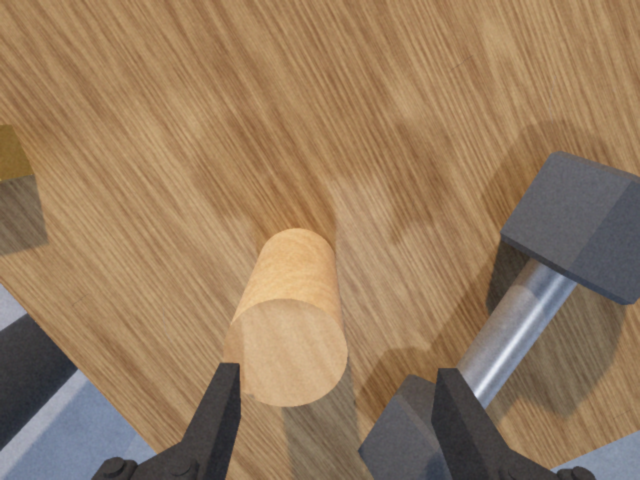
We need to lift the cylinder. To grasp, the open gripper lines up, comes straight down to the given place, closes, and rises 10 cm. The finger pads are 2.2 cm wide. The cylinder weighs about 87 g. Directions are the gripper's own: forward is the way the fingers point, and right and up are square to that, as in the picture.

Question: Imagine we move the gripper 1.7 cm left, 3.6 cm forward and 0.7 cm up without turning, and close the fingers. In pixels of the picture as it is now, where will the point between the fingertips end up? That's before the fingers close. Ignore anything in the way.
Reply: (293, 321)

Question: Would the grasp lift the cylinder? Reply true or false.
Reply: true

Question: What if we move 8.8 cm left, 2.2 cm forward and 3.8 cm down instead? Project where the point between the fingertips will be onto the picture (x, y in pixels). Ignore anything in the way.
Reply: (122, 430)

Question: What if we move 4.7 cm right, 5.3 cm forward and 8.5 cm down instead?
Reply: (412, 463)

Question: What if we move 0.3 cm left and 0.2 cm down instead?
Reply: (328, 398)

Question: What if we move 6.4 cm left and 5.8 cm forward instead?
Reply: (198, 311)

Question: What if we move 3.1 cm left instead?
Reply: (248, 391)

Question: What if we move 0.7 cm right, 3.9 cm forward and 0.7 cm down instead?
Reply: (347, 348)

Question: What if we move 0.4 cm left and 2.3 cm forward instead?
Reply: (325, 355)
